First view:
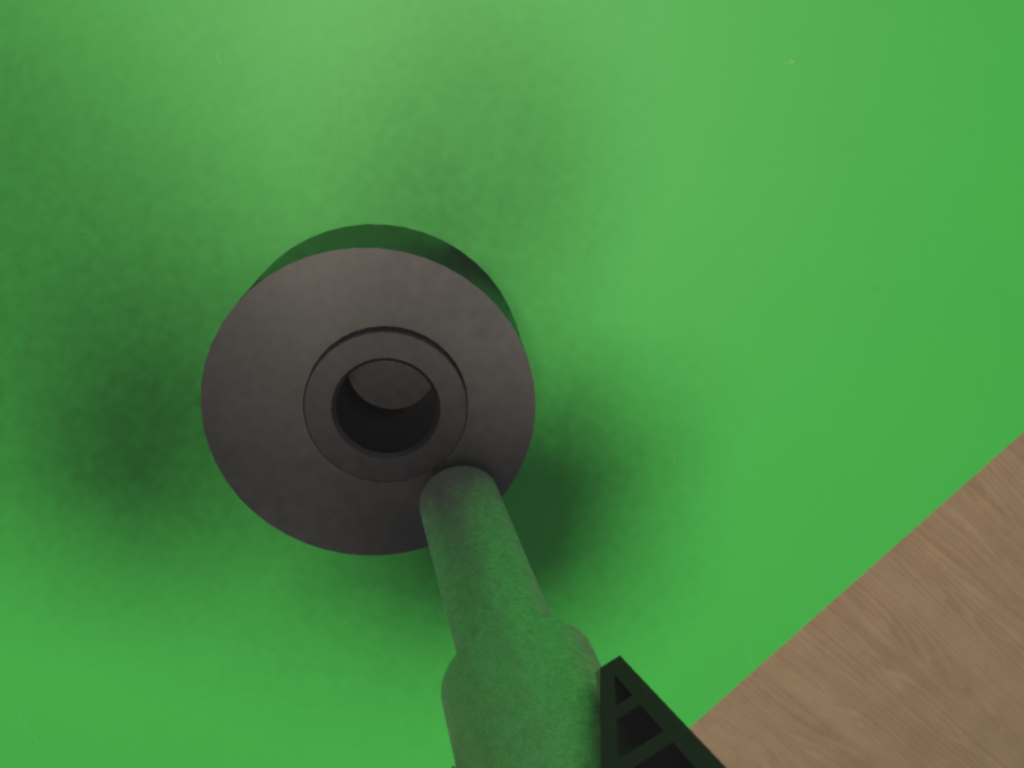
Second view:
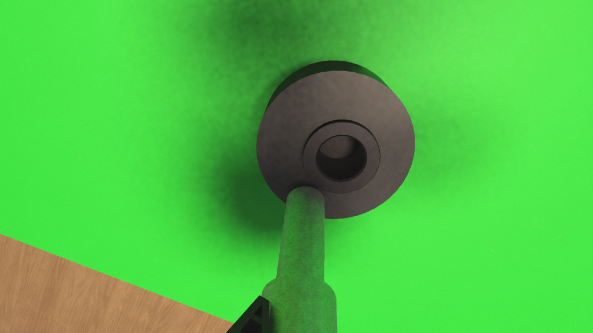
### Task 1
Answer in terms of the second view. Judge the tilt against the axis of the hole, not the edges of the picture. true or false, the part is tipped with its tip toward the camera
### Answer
true
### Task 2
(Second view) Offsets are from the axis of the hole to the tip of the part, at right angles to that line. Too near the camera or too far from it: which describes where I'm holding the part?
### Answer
Too far from it.
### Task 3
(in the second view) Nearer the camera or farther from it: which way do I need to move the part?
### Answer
Nearer the camera.
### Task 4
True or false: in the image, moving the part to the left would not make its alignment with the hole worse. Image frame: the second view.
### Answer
False
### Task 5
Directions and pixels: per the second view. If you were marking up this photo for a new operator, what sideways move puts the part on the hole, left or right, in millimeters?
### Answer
Right, 20.8 mm
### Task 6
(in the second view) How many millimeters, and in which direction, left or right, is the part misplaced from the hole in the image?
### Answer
20.8 mm, left
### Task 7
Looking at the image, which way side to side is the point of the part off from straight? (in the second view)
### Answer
Right
